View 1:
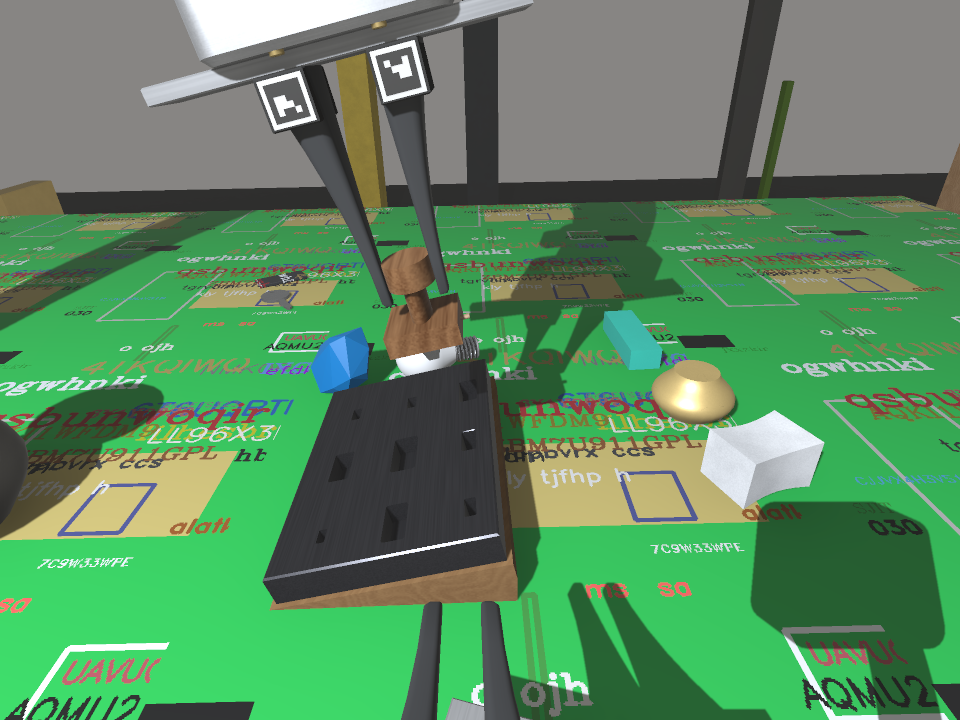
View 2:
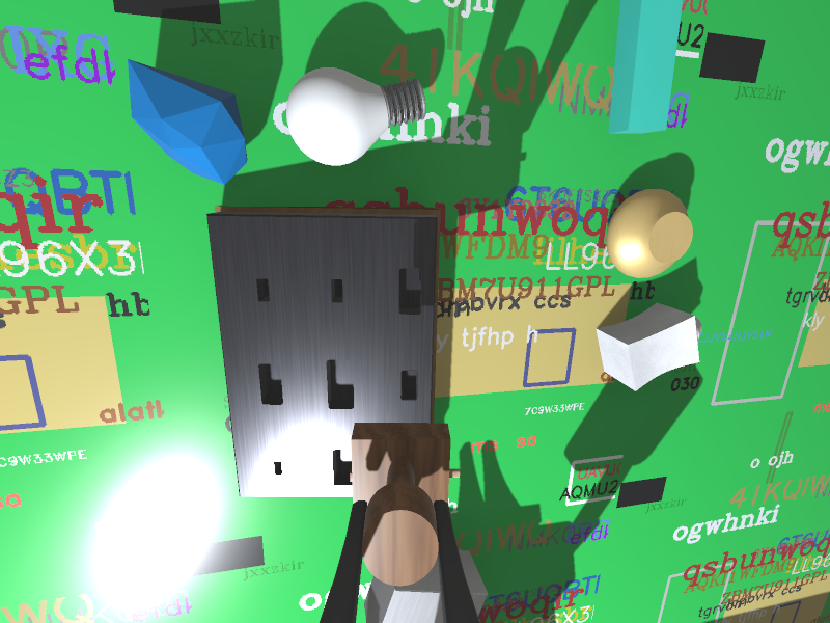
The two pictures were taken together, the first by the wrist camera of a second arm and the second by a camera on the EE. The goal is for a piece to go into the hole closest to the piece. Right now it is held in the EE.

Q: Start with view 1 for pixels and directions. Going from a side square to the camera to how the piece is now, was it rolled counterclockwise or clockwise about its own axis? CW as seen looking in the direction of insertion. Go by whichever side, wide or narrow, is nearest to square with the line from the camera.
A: clockwise
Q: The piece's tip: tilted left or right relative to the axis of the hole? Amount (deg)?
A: 0 degrees
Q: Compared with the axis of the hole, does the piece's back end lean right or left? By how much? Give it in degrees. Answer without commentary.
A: 0 degrees
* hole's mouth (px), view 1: (468, 439)
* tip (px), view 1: (434, 354)
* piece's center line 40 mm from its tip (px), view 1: (409, 271)
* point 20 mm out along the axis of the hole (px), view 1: (458, 407)
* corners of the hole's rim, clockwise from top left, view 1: (461, 432), (475, 429), (476, 447), (461, 450)
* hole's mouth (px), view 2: (409, 385)
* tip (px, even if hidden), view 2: (401, 447)
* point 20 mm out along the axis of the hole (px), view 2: (409, 405)
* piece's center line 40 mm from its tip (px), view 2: (400, 530)
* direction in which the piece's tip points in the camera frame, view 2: [-0.03, -0.28, 0.96]
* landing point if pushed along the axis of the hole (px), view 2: (402, 386)
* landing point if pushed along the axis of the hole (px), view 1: (462, 441)
